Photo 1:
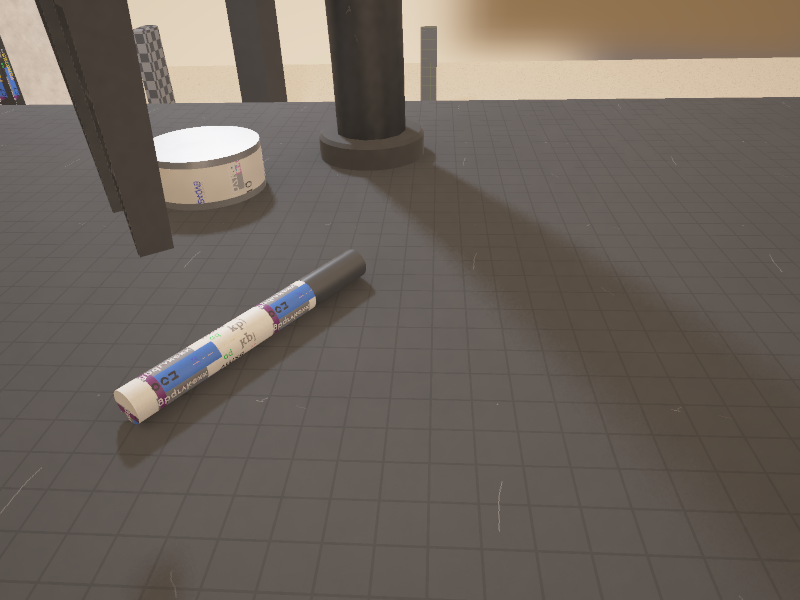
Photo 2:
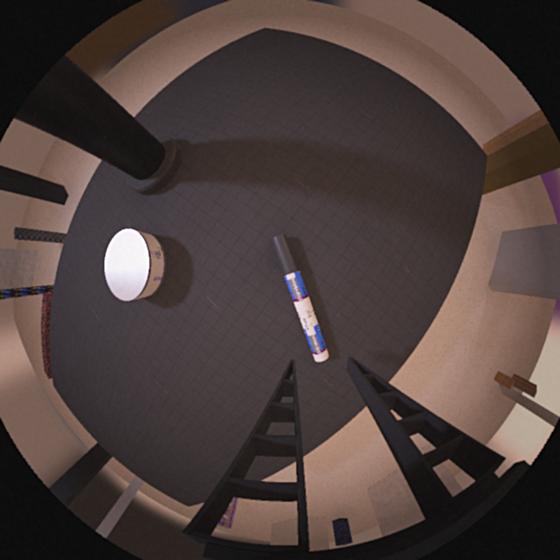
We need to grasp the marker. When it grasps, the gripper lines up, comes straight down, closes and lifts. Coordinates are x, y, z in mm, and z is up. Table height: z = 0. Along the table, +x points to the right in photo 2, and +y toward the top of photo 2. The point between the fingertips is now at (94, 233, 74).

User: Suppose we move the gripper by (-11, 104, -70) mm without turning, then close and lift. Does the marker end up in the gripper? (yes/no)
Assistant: no
